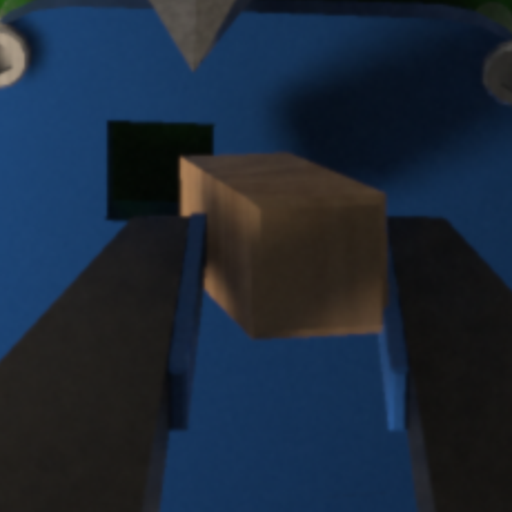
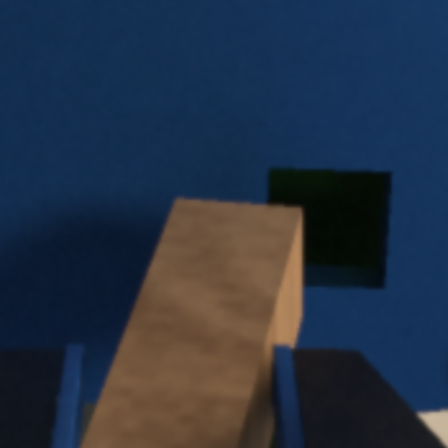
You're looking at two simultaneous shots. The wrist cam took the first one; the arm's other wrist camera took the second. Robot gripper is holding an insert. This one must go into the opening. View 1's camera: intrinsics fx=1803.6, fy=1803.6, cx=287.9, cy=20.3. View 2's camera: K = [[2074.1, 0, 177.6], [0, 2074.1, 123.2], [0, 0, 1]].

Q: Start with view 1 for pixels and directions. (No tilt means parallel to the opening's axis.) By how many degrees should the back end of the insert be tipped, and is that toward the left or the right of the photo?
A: 9°, toward the left.

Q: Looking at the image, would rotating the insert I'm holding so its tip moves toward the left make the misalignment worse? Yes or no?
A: Yes

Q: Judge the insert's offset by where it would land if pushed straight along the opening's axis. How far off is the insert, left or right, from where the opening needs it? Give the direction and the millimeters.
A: 8.3 mm right

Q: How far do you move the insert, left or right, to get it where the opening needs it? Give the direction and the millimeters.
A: 8.3 mm left

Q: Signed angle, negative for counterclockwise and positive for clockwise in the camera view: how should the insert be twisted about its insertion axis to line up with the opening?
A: 2°

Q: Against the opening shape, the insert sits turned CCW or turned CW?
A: CCW

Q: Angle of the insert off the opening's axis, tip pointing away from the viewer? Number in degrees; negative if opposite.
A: +15

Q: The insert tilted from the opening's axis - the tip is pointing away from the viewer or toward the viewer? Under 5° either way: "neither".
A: Away
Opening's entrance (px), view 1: (159, 172)
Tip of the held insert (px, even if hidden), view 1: (234, 208)
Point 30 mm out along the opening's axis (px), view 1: (137, 279)
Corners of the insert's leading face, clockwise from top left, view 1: (186, 162), (279, 159), (281, 252), (188, 257)
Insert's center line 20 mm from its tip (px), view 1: (268, 231)
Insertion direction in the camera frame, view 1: [0.00, -0.25, 0.97]
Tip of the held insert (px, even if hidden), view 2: (240, 253)
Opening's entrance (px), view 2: (327, 228)
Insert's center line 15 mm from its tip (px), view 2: (211, 347)
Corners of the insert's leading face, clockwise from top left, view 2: (186, 202), (295, 210), (295, 304), (188, 295)
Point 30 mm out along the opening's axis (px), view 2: (353, 341)
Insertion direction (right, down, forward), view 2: [0.00, -0.25, 0.97]
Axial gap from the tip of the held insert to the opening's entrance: 9.4 mm
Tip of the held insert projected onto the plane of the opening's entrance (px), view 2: (238, 222)
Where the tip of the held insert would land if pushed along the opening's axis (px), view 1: (236, 177)
